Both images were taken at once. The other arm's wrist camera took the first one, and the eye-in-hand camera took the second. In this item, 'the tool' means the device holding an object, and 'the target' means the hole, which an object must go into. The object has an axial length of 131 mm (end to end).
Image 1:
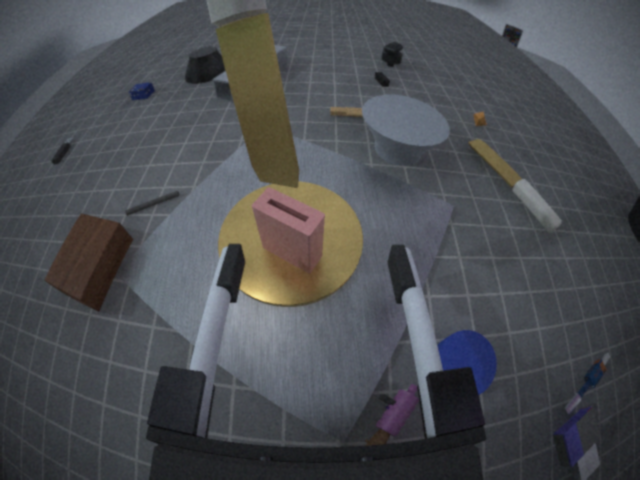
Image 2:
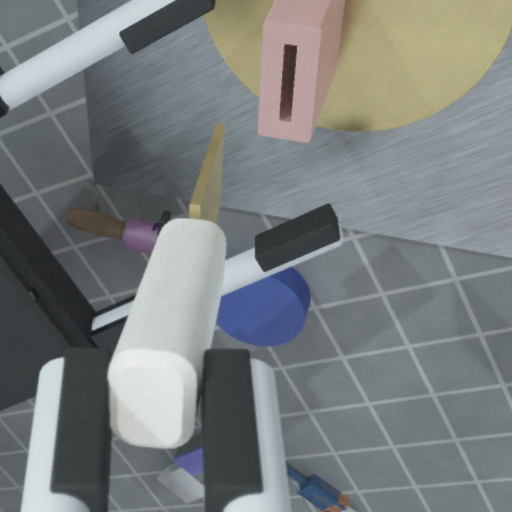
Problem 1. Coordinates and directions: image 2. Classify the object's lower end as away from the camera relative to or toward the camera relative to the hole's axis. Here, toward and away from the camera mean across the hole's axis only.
away

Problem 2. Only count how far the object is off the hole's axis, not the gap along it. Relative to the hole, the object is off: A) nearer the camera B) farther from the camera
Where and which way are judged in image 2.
B

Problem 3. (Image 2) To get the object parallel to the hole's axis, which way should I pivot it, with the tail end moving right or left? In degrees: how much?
left, 4°

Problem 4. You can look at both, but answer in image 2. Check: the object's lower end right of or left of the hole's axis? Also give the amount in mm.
left, 9.0 mm

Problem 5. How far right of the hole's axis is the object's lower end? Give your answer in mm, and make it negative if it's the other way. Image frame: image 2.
-9.0

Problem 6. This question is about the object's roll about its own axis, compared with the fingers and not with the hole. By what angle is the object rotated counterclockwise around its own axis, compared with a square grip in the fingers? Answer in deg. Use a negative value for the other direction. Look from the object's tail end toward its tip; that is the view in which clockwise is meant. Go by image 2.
-1

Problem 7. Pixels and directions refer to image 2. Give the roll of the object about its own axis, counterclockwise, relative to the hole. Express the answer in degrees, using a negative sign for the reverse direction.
1

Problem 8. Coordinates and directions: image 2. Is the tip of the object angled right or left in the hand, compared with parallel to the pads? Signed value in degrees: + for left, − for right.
-8

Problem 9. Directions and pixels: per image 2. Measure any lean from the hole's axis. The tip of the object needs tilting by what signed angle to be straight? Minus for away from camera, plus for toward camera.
+19°

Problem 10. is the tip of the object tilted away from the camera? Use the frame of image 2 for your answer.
yes
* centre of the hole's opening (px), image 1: (287, 209)
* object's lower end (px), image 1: (278, 184)
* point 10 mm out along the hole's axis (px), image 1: (286, 198)
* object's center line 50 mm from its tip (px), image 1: (250, 70)
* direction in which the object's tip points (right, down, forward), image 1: [0.14, 0.75, 0.65]
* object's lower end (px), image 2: (220, 158)
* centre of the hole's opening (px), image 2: (287, 84)
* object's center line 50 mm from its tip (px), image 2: (202, 223)
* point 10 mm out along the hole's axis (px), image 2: (280, 101)
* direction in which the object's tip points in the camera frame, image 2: [0.14, -0.48, 0.87]
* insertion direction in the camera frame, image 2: [0.30, -0.68, 0.66]
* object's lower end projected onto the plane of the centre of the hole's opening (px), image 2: (250, 95)
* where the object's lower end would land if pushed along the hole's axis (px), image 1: (284, 228)
